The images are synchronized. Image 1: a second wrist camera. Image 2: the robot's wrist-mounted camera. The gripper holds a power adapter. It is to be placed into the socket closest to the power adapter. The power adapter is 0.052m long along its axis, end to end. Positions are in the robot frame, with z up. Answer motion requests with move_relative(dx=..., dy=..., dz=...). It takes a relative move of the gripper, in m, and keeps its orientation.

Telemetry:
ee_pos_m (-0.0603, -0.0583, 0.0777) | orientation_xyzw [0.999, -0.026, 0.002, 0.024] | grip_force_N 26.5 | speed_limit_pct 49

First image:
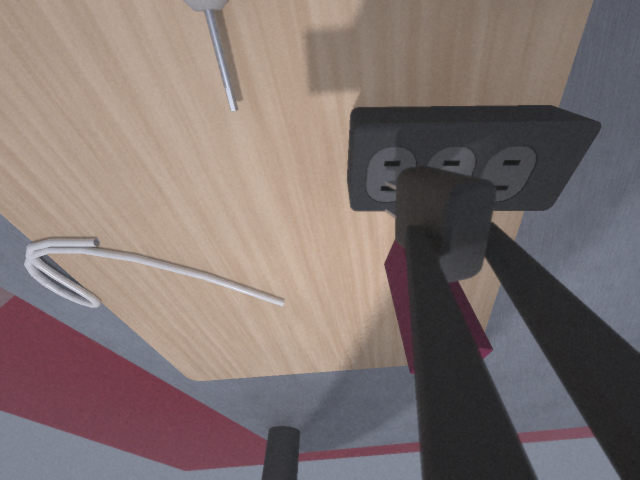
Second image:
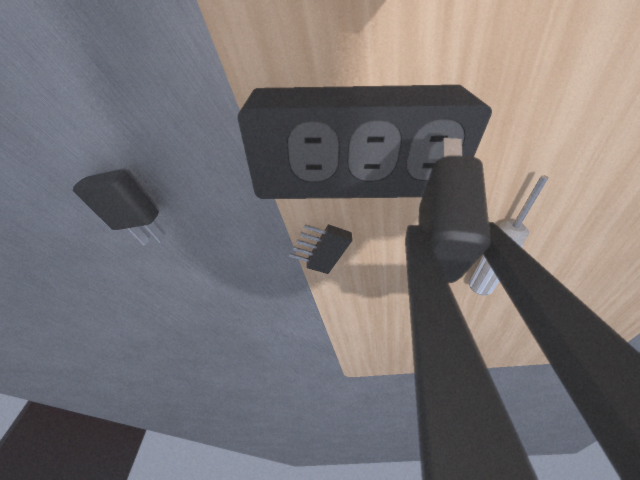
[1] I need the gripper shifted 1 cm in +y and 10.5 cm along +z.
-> move_relative(dx=0.0000, dy=0.0100, dz=0.1050)
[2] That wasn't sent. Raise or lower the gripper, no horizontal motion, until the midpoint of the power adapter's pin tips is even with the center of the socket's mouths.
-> move_relative(dx=0.0000, dy=0.0000, dz=-0.0103)
